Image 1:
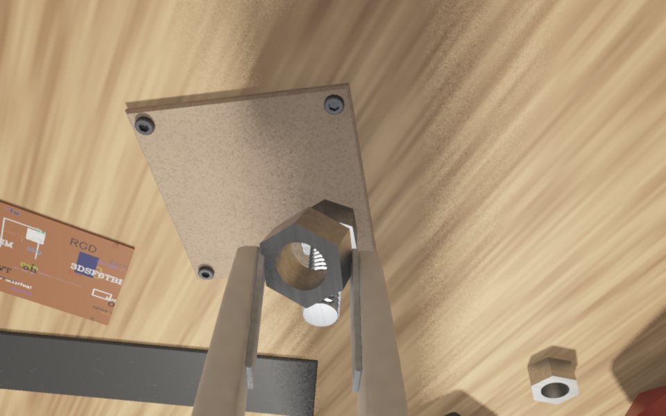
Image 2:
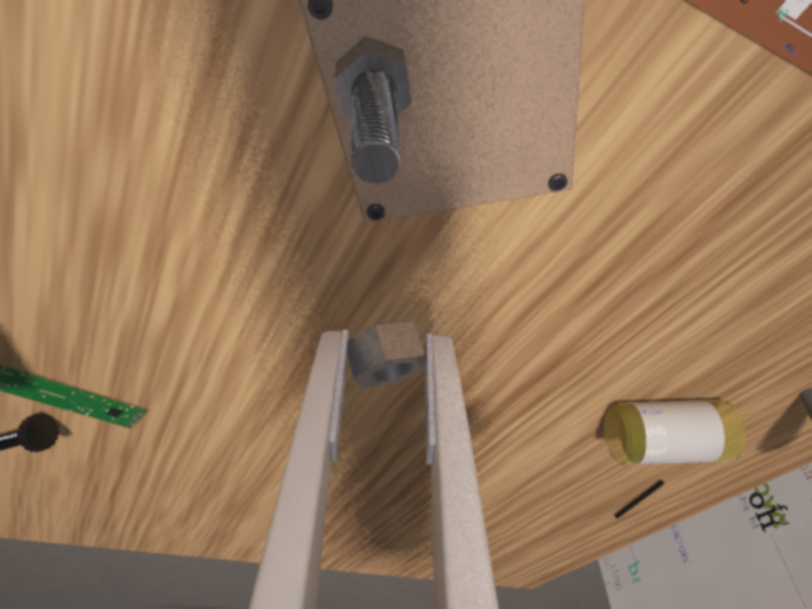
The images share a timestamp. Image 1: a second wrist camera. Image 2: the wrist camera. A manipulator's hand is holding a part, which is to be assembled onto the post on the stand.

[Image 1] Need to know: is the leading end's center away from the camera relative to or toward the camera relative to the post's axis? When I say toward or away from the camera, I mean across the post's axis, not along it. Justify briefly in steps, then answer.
Image 1: leading end at (314, 247), post at (320, 315)
Image 2: leading end at (382, 337), post at (375, 164)
Let g be the gap along the axis, d the offset away from image 1's camera, and s the offset to the right in image 1
s ≈ -3.5 mm
In image 1 it looks -16.0 mm out along the axis: 0.77 g + 0.64 d + 0.01 s = -16.0
In image 2 it looks 46.0 mm out along the axis: 0.57 g - 0.82 d - 0.05 s = 46.0
Solving: g = 16.3 mm, d = -44.6 mm
Answer: Toward
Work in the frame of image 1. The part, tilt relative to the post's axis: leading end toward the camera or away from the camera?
Away
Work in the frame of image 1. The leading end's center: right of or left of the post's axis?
Left
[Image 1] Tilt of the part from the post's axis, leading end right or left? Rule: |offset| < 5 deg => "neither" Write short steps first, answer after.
Leading end at (314, 247)
10 mm back along its center line: (301, 266)
If it were straight, that would be at (311, 277)
The difference has a component of 11.0 px left
At about 4.31 px/mm, that's 11.0 / 4.31 = 2.6 mm
Its tail end leans asin(2.6 / 10) = 15° that way, so its leading end points right
Answer: Right
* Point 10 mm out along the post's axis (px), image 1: (317, 340)
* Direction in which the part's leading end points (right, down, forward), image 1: [0.29, -0.37, 0.88]
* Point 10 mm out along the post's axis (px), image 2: (376, 190)
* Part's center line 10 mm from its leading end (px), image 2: (391, 371)
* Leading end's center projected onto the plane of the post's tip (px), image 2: (380, 293)
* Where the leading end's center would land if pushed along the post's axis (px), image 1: (320, 205)
